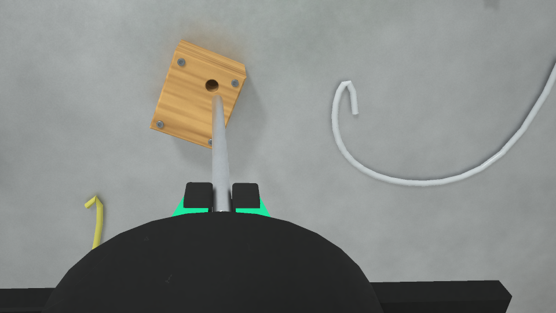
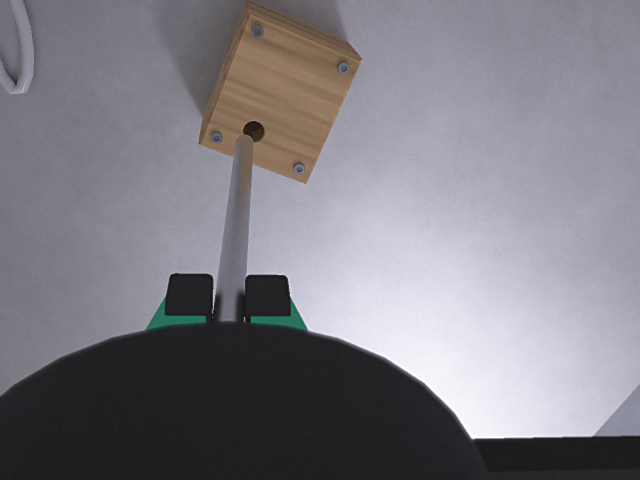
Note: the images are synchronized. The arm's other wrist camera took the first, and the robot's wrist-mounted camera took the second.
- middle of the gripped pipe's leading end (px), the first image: [217, 100]
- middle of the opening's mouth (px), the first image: [212, 86]
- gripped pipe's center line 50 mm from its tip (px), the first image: [218, 132]
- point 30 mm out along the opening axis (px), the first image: [210, 101]
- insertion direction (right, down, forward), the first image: [-0.11, -0.42, 0.90]
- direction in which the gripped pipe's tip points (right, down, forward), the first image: [-0.15, -0.42, 0.89]
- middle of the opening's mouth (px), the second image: [253, 131]
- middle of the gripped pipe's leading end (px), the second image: [244, 143]
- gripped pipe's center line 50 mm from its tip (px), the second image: [239, 197]
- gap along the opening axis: 21 mm
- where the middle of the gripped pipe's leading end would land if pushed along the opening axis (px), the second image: [244, 125]
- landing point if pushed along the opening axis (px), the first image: [218, 89]

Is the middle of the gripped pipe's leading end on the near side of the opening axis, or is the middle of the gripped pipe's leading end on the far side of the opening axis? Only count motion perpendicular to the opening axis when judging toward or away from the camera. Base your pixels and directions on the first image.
far side

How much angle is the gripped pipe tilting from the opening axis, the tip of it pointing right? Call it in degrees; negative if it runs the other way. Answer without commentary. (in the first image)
-2

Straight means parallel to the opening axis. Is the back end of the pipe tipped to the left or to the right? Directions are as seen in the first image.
right
